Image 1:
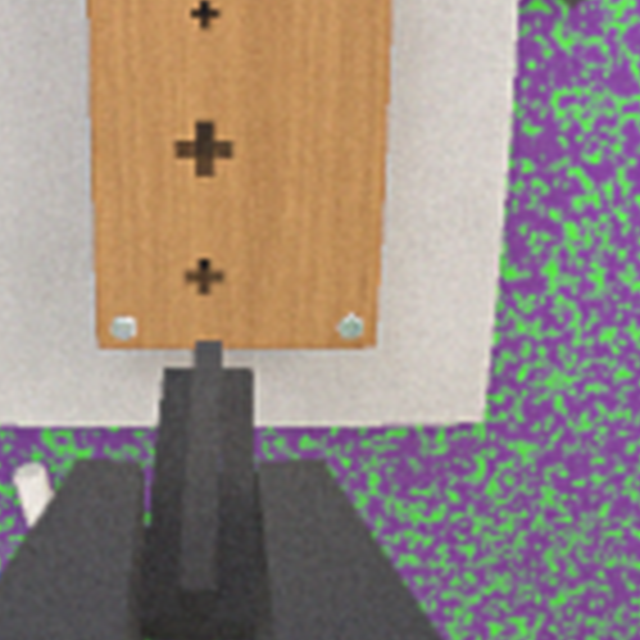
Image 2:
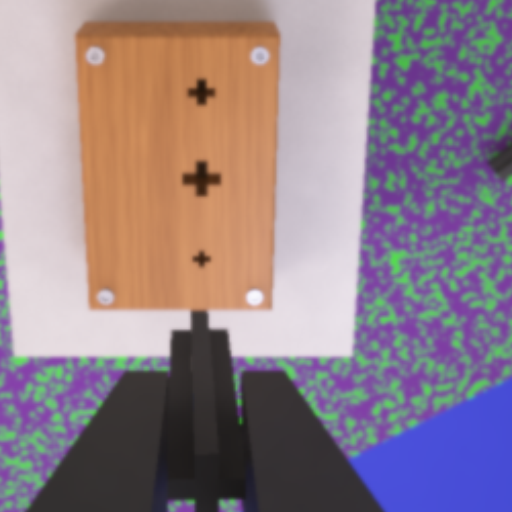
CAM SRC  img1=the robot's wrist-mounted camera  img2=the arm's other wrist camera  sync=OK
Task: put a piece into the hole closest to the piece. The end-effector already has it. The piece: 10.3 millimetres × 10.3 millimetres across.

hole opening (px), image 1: (204, 149)
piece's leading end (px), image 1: (208, 378)
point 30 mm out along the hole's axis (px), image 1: (205, 202)
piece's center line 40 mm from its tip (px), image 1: (197, 621)
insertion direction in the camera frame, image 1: [0.00, -0.27, 0.96]
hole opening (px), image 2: (201, 178)
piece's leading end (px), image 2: (199, 337)
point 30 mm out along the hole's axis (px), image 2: (201, 222)
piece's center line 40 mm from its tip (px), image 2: (206, 482)
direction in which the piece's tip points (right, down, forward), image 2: [-0.03, -0.23, 0.97]
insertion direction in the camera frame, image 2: [0.00, -0.31, 0.95]
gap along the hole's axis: 85.4 mm
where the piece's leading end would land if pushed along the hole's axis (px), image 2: (201, 170)
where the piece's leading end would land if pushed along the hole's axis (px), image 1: (205, 162)
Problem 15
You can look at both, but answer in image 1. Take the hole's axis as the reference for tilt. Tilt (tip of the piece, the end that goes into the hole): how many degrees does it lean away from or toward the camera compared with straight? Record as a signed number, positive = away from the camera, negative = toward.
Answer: -5°
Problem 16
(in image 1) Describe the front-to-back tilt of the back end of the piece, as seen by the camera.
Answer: Leaning away from the camera
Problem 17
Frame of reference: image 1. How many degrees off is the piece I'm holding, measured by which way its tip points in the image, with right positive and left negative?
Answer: 2°
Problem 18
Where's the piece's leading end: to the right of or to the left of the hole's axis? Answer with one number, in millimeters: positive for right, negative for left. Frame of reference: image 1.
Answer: 0.0
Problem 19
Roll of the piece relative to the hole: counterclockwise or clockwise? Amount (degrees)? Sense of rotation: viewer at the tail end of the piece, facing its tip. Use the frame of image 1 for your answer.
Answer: 0 degrees
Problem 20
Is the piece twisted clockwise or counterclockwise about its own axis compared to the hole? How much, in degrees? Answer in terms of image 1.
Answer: 0 degrees
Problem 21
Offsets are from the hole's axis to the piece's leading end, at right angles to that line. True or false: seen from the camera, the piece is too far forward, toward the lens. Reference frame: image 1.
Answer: False
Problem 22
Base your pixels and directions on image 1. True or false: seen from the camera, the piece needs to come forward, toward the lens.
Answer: True
